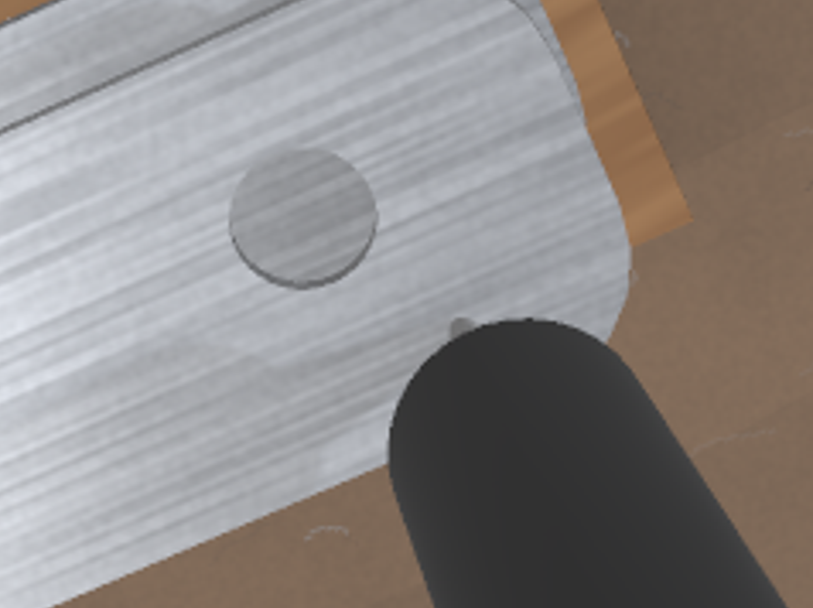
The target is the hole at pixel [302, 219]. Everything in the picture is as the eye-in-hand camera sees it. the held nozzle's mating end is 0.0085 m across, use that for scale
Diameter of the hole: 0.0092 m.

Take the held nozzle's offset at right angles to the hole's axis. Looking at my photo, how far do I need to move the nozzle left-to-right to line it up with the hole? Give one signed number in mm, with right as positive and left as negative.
-9 mm
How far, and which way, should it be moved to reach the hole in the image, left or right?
9 mm left
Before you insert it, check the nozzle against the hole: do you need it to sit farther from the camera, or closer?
Closer
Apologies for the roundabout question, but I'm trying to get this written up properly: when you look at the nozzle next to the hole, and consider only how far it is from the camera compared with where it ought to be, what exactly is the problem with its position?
It's too far from the camera
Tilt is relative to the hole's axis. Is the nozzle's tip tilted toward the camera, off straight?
No.
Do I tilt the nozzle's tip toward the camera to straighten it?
Yes.
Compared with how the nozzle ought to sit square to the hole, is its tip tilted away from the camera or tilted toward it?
Away from the camera
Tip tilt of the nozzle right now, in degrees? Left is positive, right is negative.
+3°
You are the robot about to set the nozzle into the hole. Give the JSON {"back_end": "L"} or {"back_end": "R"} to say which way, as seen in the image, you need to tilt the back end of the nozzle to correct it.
{"back_end": "L"}
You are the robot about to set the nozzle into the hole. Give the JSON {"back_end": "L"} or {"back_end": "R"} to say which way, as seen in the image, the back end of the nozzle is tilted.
{"back_end": "R"}
